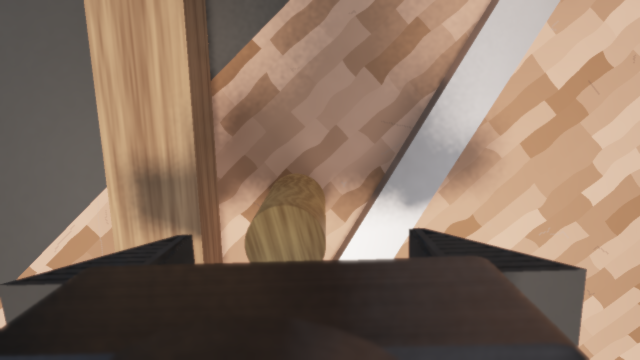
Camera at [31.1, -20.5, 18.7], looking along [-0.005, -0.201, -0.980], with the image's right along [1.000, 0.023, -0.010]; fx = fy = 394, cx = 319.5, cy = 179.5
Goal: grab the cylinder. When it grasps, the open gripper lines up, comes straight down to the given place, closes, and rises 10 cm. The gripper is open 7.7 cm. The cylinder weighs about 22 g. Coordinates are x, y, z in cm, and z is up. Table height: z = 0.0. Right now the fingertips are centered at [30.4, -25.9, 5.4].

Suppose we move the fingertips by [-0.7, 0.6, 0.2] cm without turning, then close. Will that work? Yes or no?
Yes
